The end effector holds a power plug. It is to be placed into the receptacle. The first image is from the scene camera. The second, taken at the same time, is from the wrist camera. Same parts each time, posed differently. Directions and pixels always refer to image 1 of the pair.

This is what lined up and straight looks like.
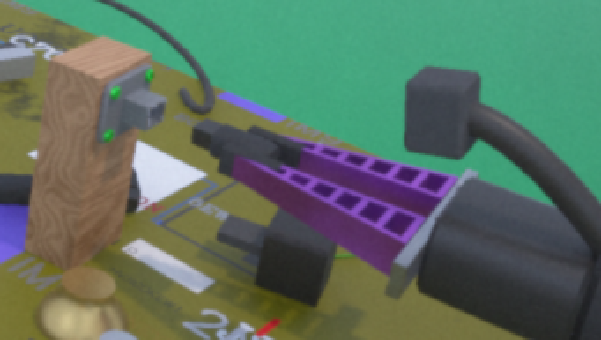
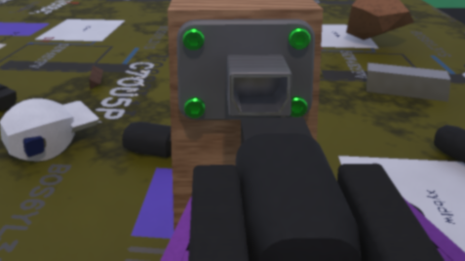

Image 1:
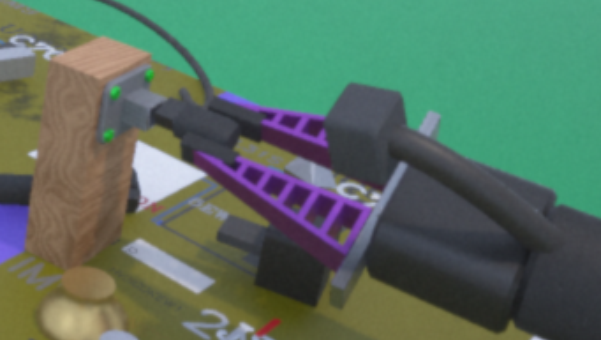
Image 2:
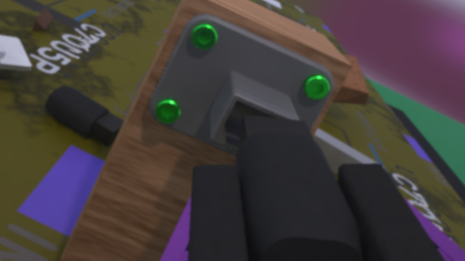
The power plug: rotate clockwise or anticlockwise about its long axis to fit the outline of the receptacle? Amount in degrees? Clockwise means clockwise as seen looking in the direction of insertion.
18 degrees clockwise
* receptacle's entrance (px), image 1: [156, 114]
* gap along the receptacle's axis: 1.2 mm
